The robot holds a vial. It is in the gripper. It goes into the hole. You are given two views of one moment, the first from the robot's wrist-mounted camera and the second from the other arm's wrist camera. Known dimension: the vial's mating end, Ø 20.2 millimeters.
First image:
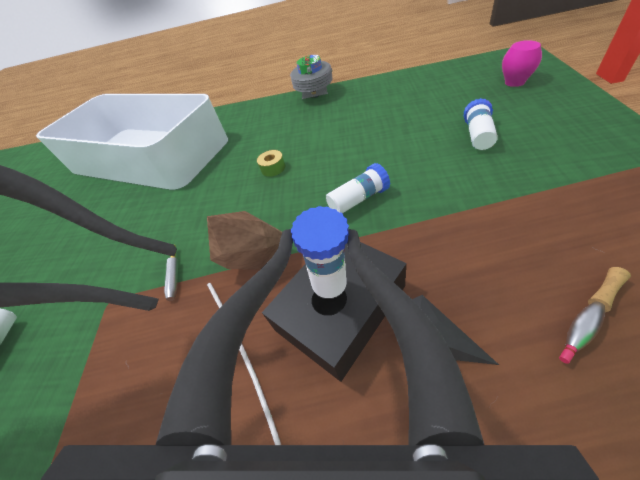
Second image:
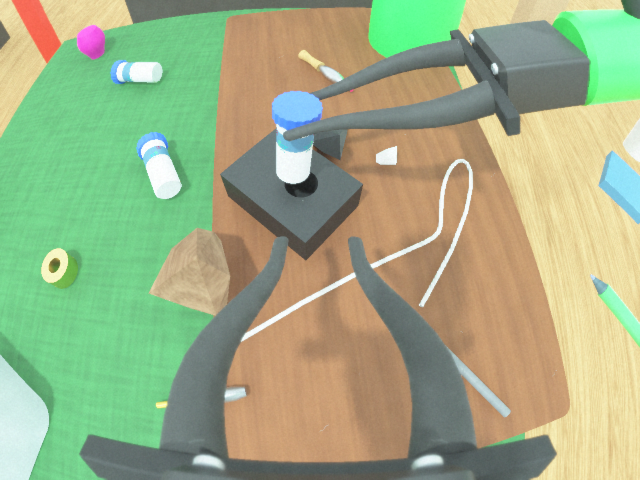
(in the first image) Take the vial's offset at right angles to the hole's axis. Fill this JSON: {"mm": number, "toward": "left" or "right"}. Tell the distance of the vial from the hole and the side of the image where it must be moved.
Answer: {"mm": 3, "toward": "left"}

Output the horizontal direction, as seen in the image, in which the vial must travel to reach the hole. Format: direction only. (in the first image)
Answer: left

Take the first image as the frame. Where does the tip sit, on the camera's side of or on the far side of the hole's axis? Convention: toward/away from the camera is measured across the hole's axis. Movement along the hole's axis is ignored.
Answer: Far side

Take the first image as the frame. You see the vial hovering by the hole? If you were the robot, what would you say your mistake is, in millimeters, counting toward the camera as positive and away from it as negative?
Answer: -4 mm

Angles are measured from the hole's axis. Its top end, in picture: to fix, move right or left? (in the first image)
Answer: left

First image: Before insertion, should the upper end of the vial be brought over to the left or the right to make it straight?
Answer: left
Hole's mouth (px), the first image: (329, 298)
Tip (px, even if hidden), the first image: (329, 282)
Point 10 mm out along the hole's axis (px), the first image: (326, 290)
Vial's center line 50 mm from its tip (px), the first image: (319, 230)
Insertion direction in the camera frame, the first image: [0.18, 0.63, 0.75]
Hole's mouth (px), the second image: (301, 183)
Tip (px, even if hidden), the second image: (292, 171)
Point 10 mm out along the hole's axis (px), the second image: (300, 174)
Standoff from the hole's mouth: 10 mm
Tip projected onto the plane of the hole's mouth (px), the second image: (293, 180)
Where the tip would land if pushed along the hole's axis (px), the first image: (331, 291)

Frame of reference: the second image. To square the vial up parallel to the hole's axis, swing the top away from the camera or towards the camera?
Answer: Towards

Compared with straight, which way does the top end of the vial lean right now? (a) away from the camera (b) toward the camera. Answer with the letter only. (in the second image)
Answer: a
